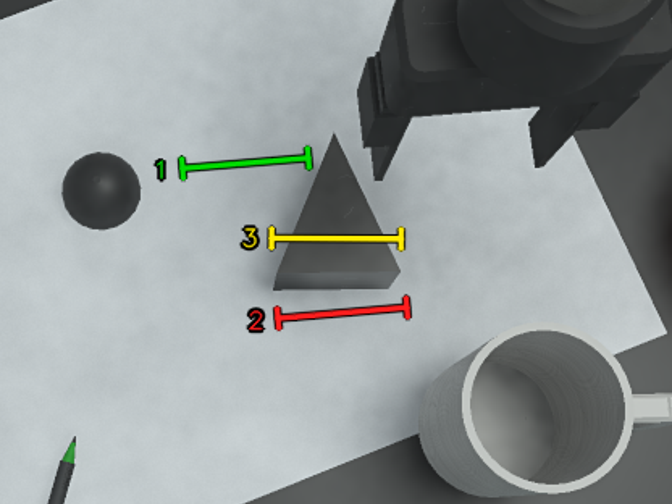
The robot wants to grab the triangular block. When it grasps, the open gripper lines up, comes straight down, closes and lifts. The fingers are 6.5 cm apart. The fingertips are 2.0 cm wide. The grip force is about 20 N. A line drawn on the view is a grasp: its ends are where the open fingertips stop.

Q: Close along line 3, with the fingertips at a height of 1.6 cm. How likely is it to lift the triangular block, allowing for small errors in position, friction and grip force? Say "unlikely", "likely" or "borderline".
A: likely
